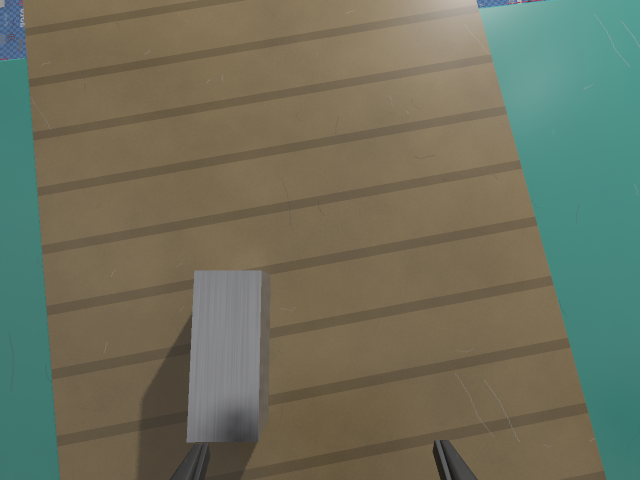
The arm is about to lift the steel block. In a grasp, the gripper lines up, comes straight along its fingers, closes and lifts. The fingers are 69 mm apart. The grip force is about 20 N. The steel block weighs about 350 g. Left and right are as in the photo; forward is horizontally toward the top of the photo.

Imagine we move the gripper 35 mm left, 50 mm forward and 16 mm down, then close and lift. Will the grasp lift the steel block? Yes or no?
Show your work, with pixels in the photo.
Open fingertips: (133, 286) and (320, 283)
Their height above the table: 34 mm
Way in: clear.
Between the pads: nothing. They close 4 mm short of it.
Answer: No
